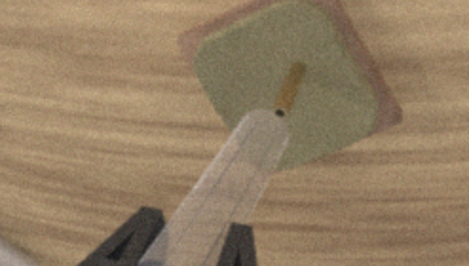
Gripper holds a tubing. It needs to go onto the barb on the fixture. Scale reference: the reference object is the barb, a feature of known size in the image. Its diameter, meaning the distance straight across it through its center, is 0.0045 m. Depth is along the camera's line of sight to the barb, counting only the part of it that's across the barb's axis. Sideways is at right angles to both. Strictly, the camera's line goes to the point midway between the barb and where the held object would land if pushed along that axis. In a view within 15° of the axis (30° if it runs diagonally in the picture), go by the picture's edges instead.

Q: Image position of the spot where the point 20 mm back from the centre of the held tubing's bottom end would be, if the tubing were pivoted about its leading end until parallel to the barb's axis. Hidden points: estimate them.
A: (242, 182)

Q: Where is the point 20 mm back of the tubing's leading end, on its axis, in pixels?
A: (236, 178)

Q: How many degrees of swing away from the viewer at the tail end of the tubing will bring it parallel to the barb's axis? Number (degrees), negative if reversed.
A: +1

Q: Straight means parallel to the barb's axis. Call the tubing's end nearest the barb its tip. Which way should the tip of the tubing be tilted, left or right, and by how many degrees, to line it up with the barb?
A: Left, 4 degrees

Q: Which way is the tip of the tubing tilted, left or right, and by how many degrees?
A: Right, 4 degrees

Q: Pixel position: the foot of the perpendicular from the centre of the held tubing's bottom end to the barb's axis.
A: (270, 136)

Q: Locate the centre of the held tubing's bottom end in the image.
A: (264, 131)

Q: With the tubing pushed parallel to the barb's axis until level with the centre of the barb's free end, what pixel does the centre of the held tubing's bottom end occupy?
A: (274, 108)

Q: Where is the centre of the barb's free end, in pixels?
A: (279, 113)

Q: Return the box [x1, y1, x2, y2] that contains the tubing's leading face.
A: [240, 108, 289, 152]

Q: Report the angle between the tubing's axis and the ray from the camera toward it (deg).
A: 30
